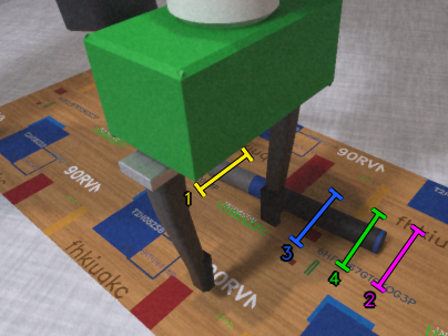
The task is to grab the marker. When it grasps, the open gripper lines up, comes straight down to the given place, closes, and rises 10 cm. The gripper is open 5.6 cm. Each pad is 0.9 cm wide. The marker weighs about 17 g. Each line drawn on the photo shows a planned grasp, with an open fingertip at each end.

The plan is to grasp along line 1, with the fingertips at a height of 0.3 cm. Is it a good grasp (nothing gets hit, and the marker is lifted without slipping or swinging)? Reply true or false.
true
